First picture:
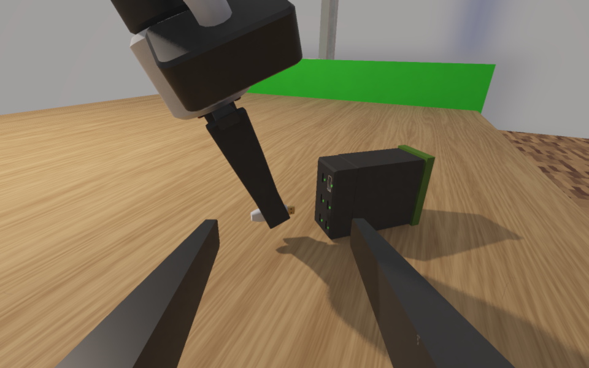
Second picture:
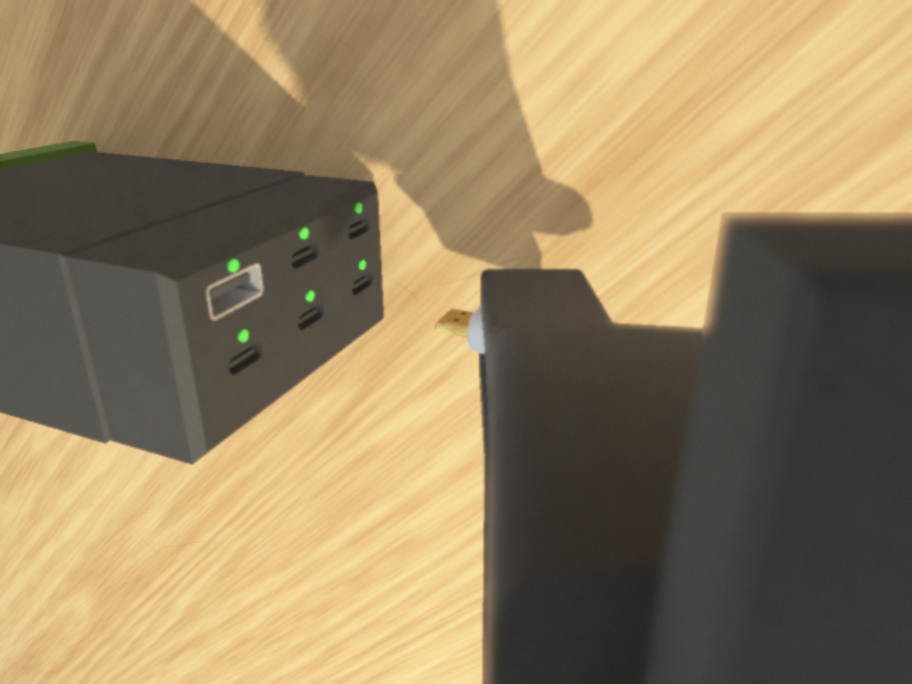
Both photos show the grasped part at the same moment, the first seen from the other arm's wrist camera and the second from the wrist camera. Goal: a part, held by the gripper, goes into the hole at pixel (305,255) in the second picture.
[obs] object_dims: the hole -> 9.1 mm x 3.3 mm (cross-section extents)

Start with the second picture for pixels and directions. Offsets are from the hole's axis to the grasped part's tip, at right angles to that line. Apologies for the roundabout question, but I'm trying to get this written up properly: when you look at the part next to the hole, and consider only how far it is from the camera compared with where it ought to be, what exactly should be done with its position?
Move it closer to the camera
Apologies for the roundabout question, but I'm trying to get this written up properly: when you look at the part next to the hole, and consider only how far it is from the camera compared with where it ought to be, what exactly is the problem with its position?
It's too far from the camera
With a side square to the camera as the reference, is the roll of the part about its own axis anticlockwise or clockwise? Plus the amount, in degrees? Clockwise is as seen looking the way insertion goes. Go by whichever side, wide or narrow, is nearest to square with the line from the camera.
25 degrees anticlockwise
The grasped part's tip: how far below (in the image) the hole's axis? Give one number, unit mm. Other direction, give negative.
7.9
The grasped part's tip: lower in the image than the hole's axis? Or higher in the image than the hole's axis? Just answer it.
Lower
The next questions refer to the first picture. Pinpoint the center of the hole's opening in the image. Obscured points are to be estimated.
(327, 205)
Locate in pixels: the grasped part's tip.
(294, 209)
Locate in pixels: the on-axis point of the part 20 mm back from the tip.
(271, 213)
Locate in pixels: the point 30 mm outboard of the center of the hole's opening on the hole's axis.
(294, 210)
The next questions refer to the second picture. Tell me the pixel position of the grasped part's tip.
(443, 320)
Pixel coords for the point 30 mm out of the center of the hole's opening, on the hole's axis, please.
(450, 277)
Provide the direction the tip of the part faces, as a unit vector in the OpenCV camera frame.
[-0.92, -0.17, 0.36]
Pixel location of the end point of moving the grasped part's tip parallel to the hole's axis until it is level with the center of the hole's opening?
(326, 299)
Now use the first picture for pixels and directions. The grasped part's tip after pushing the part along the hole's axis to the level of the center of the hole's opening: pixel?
(321, 204)
